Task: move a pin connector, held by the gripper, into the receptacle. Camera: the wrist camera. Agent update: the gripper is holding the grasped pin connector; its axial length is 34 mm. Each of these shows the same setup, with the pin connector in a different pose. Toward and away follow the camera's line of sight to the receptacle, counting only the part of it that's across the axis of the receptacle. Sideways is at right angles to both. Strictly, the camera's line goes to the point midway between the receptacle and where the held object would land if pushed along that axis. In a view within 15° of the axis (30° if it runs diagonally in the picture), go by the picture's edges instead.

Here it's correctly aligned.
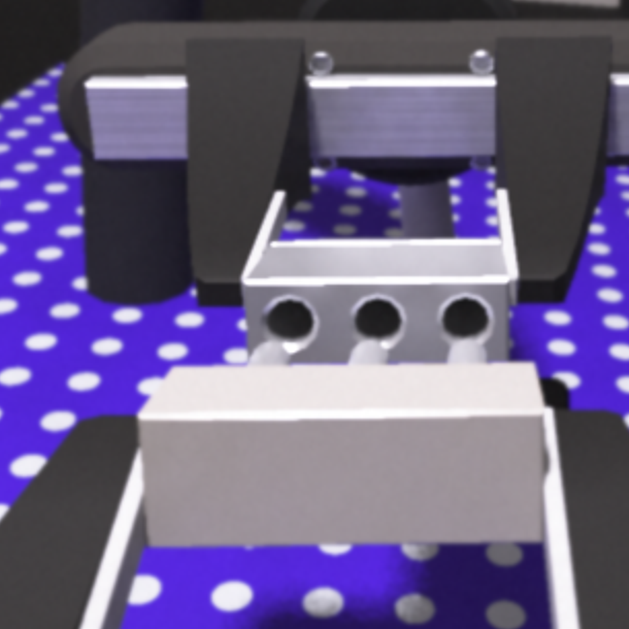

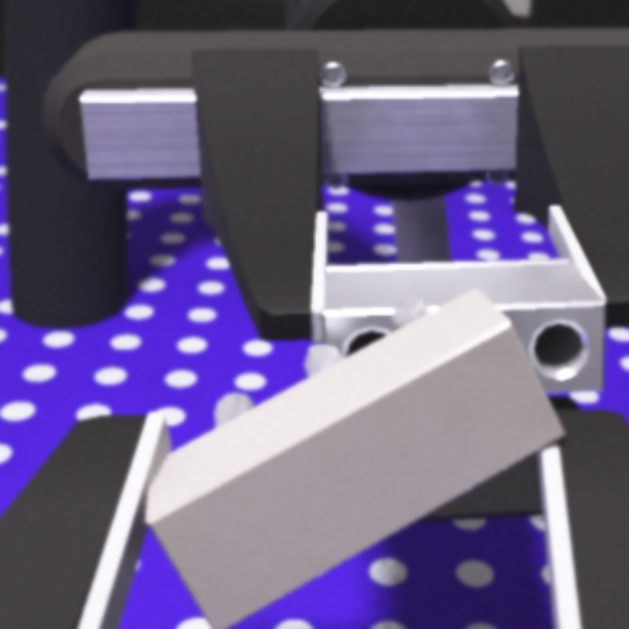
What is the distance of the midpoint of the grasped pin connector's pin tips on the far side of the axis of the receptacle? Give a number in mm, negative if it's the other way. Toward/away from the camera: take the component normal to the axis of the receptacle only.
-3

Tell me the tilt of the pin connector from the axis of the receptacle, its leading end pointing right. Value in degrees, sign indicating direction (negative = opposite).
-7

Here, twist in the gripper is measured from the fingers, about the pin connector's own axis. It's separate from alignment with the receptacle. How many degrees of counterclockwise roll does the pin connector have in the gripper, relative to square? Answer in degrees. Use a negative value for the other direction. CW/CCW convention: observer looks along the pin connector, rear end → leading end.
25

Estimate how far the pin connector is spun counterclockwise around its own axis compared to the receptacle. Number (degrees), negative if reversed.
25

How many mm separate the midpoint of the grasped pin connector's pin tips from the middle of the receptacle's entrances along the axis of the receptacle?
3 mm

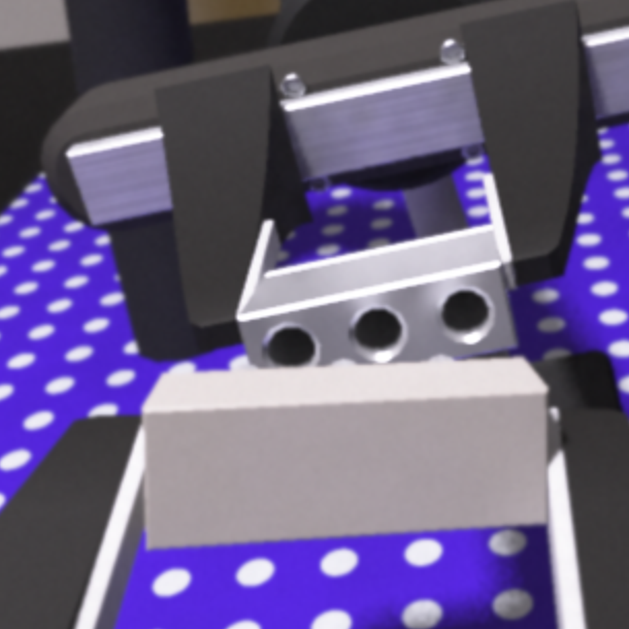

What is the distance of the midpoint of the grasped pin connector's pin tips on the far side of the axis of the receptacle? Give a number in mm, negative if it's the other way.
3

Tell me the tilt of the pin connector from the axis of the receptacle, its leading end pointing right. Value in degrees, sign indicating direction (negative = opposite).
-5

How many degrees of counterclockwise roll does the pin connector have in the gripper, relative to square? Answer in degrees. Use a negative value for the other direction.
0

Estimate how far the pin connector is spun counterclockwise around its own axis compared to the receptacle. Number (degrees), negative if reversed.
-12

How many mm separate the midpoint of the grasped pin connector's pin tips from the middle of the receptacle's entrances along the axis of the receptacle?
13 mm

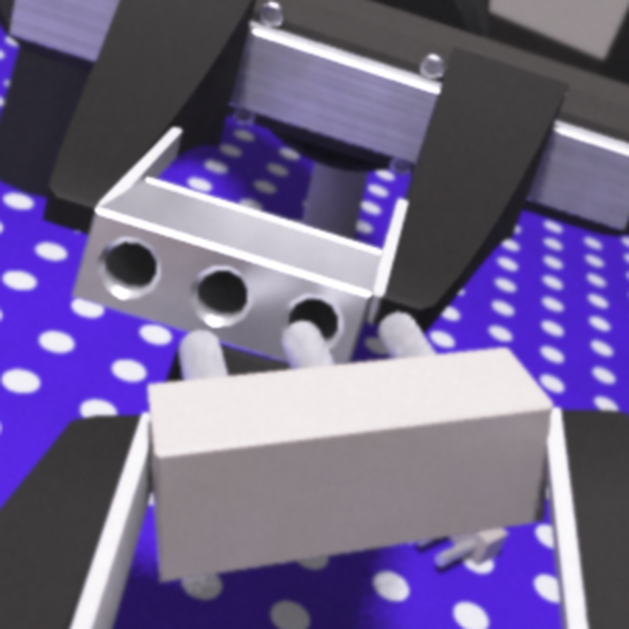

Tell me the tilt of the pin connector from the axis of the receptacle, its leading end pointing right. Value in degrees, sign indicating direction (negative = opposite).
-19

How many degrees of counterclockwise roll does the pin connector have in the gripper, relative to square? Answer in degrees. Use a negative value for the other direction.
-3

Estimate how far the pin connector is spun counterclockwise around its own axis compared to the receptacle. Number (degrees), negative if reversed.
17

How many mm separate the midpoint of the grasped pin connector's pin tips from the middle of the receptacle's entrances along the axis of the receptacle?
6 mm

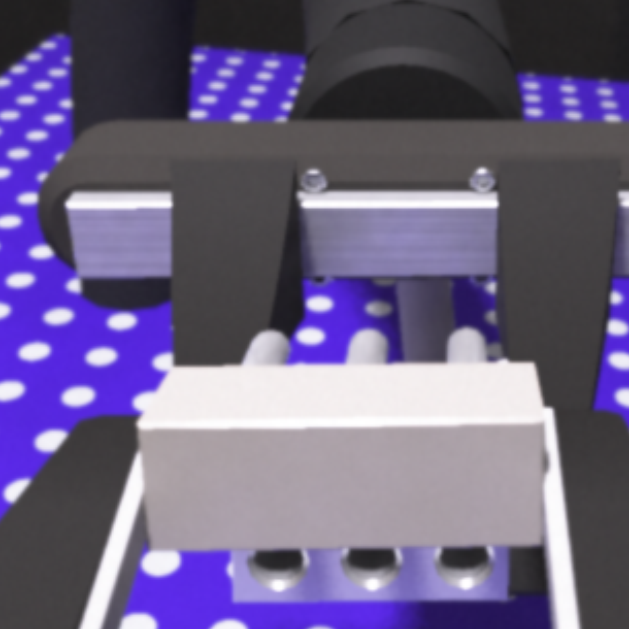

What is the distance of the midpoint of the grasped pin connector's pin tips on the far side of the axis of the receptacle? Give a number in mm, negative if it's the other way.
-29

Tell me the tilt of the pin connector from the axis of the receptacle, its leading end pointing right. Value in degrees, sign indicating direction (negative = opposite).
0

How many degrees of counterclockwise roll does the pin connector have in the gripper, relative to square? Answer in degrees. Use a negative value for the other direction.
0

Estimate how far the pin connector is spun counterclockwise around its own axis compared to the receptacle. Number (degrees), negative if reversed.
0

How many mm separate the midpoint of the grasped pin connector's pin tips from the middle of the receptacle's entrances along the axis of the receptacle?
0 mm

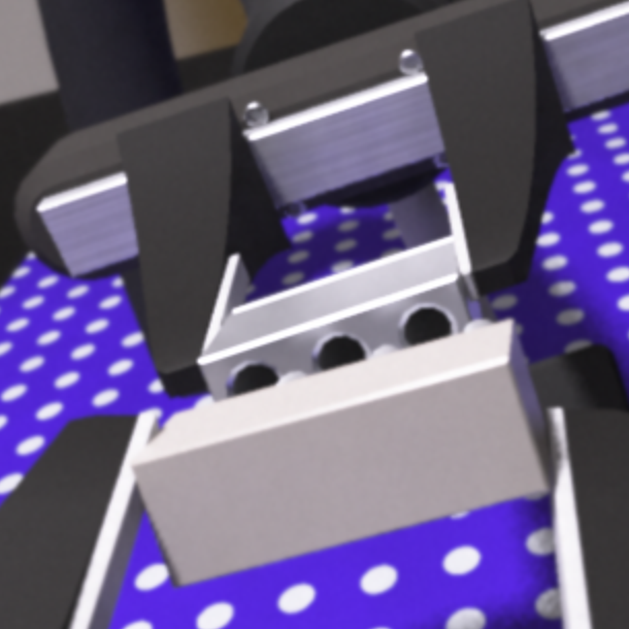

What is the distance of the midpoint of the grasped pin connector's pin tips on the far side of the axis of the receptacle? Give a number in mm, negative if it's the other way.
-4

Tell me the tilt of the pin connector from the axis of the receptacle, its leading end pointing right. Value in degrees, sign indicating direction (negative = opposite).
5

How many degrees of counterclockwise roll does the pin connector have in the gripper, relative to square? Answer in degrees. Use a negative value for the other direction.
17

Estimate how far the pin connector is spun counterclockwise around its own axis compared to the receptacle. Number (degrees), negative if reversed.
-1

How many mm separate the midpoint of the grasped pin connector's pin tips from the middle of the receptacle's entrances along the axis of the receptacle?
9 mm

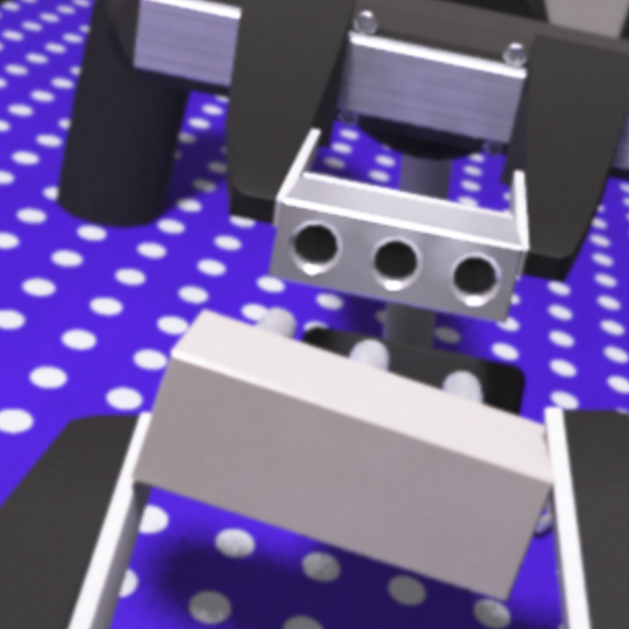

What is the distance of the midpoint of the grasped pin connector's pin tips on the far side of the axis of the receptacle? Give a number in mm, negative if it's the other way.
6

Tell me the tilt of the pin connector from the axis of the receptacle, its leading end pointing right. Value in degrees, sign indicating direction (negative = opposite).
0

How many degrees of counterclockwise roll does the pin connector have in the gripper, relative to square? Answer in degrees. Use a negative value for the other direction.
-20

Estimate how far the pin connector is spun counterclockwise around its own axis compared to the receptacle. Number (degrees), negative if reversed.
-8

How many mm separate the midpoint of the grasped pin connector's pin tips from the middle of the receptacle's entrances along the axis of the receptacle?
Hard to tell from nearly end-on: about 13 to 30 mm. A look from the side would settle it.
